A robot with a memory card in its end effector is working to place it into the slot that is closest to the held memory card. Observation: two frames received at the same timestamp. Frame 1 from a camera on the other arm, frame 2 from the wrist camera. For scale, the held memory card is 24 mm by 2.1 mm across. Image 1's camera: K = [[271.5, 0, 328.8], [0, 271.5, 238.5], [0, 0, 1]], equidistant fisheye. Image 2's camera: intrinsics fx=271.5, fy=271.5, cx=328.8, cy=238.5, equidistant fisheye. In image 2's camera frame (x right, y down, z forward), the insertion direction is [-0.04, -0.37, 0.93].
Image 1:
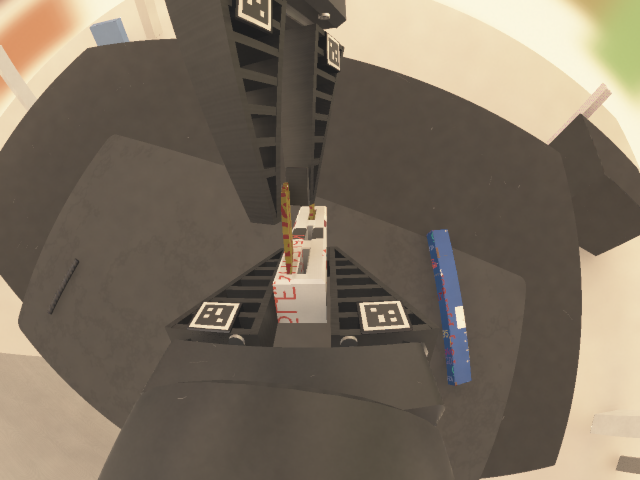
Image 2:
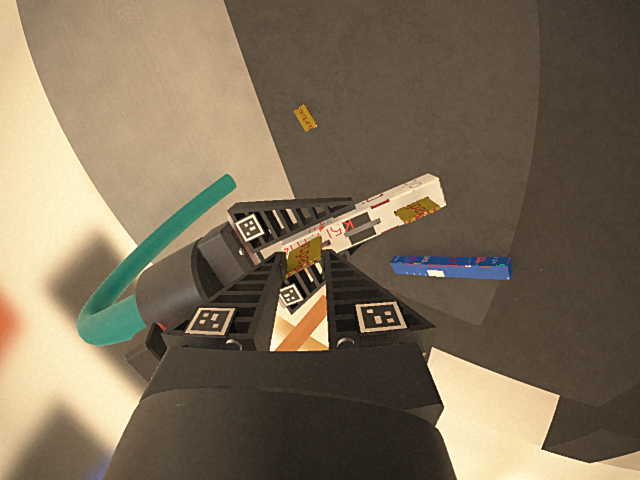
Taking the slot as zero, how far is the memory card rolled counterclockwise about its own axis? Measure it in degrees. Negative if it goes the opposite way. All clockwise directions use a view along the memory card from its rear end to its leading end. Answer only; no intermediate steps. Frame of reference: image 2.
5
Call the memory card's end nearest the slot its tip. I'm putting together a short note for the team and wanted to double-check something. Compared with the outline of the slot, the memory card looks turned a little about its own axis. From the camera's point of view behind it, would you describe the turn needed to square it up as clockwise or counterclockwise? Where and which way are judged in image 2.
Clockwise
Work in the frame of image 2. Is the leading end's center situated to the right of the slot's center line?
no
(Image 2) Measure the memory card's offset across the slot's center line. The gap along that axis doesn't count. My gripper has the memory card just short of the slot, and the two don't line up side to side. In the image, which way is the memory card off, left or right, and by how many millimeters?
Left, 5 mm
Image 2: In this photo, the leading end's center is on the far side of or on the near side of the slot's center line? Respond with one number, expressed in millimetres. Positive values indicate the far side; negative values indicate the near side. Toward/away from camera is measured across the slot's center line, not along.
-3
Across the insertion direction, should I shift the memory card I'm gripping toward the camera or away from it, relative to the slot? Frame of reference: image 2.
I should shift it away from the camera.
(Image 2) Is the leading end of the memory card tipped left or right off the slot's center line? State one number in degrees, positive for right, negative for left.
0
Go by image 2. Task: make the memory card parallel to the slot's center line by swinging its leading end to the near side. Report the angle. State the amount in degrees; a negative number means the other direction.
0
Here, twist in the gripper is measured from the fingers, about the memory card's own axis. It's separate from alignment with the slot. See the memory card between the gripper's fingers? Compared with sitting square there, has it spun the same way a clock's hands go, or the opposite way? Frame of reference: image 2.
It has spun the opposite way to a clock's hands, by 27°.
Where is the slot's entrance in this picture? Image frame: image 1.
(303, 259)
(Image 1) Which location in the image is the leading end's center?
(290, 261)
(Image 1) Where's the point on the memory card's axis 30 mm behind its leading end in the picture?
(285, 191)
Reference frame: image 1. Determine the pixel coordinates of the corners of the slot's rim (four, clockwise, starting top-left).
(302, 248), (309, 247), (305, 273), (296, 273)
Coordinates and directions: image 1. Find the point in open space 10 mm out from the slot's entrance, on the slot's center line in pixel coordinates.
(302, 237)
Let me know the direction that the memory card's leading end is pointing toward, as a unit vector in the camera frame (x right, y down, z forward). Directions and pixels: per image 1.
[0.02, 0.93, 0.36]
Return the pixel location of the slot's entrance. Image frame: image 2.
(312, 249)
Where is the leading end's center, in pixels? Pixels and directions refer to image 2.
(305, 244)
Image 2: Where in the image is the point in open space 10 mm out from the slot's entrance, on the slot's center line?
(312, 256)
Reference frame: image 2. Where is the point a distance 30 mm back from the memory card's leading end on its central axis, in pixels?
(302, 265)
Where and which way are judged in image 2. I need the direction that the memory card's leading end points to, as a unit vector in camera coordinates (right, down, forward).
[-0.04, -0.37, 0.93]
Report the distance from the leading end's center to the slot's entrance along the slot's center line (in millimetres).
0 mm
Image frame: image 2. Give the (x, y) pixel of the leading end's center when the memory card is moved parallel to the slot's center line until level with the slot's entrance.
(305, 244)
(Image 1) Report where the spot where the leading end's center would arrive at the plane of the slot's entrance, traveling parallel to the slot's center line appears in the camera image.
(290, 262)
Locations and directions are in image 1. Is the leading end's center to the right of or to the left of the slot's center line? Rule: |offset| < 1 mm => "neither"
left
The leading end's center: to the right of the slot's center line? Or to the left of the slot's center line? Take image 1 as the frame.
left
